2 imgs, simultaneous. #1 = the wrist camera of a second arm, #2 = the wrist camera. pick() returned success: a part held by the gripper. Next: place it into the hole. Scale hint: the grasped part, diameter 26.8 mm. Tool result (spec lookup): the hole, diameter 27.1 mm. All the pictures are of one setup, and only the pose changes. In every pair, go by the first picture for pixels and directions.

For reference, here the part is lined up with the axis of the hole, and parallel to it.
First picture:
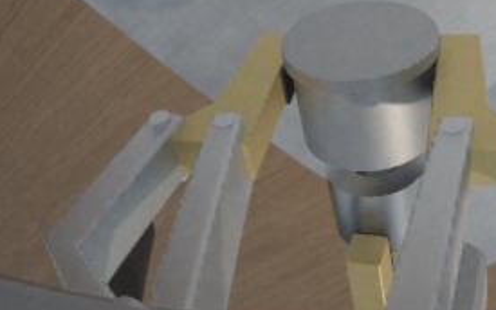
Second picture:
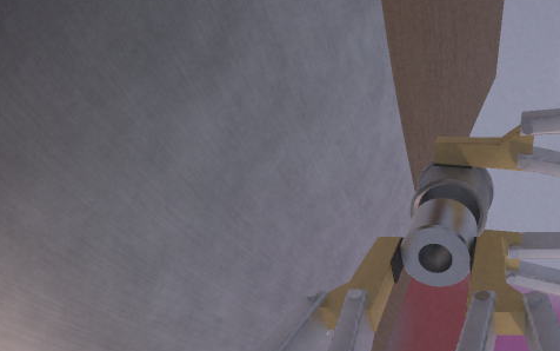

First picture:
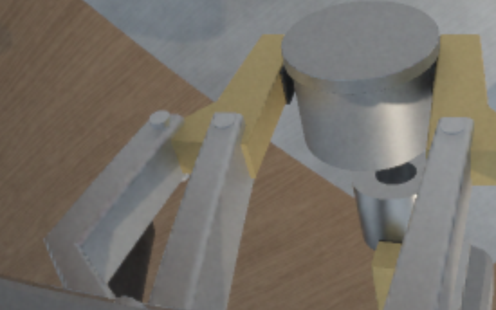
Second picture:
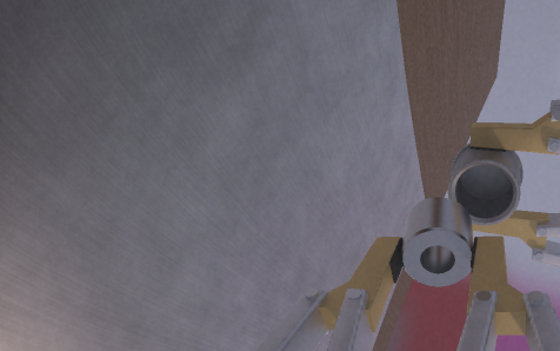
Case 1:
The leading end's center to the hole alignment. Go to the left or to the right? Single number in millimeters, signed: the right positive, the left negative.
-5

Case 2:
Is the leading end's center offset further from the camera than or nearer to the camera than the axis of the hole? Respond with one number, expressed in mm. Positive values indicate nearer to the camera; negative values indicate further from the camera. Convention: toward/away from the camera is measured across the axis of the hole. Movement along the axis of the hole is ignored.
-15

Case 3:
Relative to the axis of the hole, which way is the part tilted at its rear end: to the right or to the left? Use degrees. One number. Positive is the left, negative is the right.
-1

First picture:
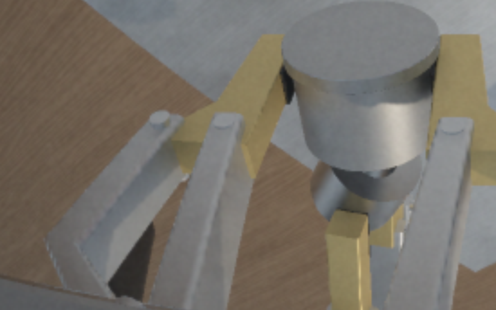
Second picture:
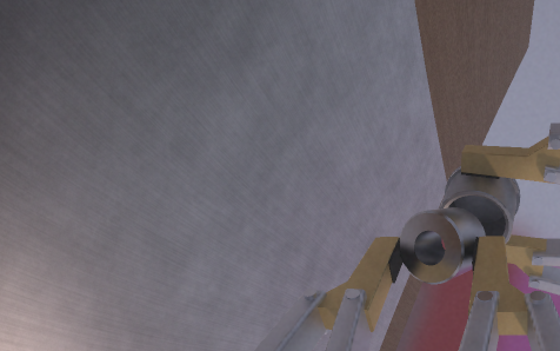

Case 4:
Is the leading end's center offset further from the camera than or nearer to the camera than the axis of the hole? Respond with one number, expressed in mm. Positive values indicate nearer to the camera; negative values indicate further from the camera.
-6

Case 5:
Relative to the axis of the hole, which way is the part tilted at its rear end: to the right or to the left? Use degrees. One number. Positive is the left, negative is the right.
21

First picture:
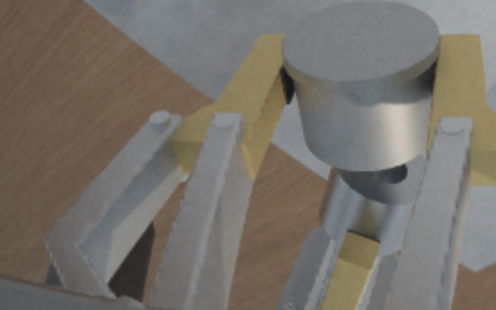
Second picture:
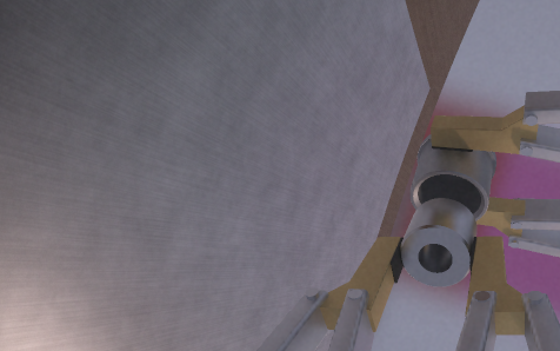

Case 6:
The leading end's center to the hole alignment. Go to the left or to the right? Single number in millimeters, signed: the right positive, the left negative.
-2

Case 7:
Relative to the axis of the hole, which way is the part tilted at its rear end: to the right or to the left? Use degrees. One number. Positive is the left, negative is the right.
20

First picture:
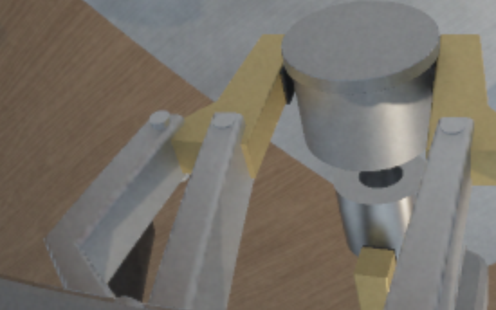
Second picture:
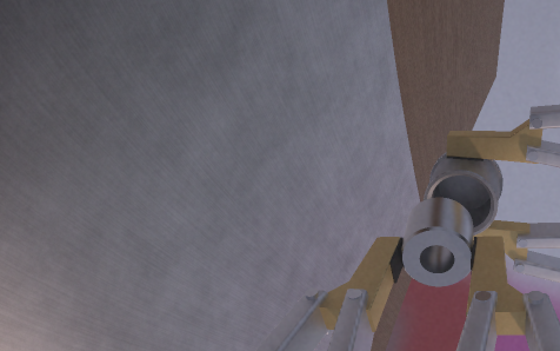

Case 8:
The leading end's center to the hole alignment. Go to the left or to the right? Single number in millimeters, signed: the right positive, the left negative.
-1

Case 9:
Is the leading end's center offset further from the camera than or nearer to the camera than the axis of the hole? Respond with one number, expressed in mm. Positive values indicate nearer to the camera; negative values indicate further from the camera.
-6

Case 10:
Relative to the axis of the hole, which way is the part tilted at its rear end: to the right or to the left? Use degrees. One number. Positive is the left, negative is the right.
-1
